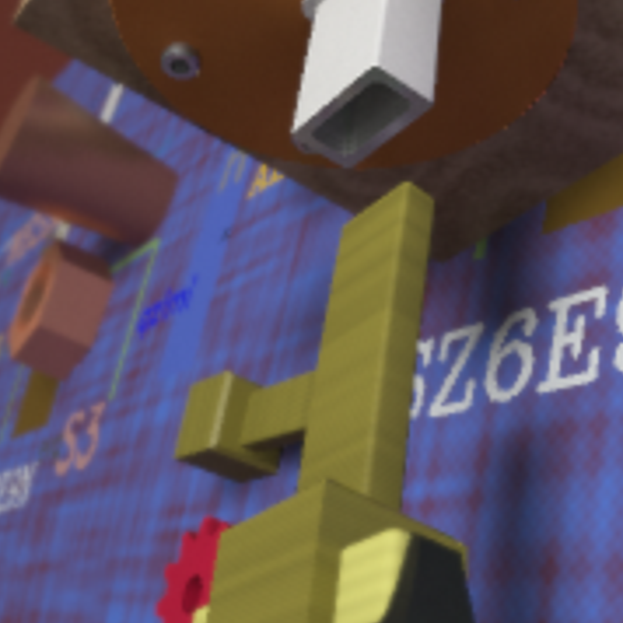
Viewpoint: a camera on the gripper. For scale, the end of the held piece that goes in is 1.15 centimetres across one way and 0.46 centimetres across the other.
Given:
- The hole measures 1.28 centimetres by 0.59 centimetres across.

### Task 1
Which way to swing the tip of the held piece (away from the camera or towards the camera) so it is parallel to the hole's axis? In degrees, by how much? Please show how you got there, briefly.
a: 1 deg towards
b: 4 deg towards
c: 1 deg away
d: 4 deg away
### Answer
If it were straight, the held piece would be seen about 52° from end-on
It's seen about 48° from end-on
Its rear end leans 52 - 48 = 4° towards the camera, so its tip points away from the camera
Answer: b

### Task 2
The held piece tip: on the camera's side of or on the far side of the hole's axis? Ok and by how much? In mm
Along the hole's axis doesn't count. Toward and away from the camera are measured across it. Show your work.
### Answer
Tip at (387, 215), hole at (360, 119)
Gap along the axis ≈ 11.7 mm
Pushed straight in, it lands at (395, 138)
Its miss has a component of 14.4 px away from the camera
Scale that way ≈ 5.83 px/mm
Offset = 14.4 / 5.83 = 2.5 mm
Answer: 2.5 mm to the far side

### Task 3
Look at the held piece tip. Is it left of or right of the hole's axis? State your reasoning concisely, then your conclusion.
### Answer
Tip at (387, 215), hole at (360, 119)
Gap along the axis ≈ 11.7 mm
Pushed straight in, it lands at (395, 138)
Its miss has a component of 36.8 px right
Scale that way ≈ 8.54 px/mm
Offset = 36.8 / 8.54 = 4.3 mm
Answer: Right

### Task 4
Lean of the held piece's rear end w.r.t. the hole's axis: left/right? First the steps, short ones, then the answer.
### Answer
Tip at (387, 215)
30 mm back along its center line: (353, 450)
If it were straight, that would be at (368, 461)
The difference has a component of 15.6 px left
At about 10.47 px/mm, that's 15.6 / 10.47 = 1.5 mm
Its rear end leans asin(1.5 / 30) = 3° that way, so its tip points right
Answer: Left

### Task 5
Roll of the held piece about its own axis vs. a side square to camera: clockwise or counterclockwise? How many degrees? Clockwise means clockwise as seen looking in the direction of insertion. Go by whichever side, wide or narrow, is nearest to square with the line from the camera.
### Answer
35 deg clockwise
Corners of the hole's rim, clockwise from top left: (307, 135), (376, 78), (416, 104), (346, 158)
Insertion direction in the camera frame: [-0.03, -0.86, 0.52]
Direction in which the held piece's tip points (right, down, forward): [0.00, -0.82, 0.58]
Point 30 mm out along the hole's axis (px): (334, 340)
